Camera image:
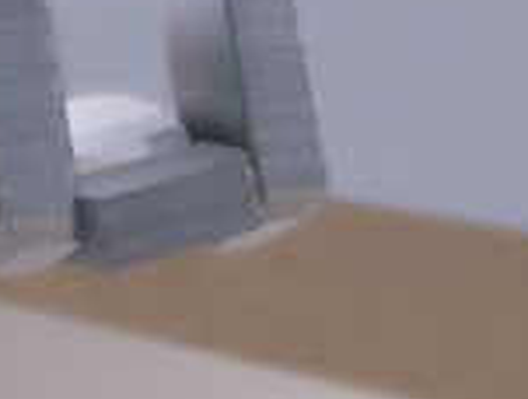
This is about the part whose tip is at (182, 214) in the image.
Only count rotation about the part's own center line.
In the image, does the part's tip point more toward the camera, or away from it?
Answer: Toward
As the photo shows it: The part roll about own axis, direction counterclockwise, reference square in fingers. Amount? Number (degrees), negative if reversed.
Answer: 10
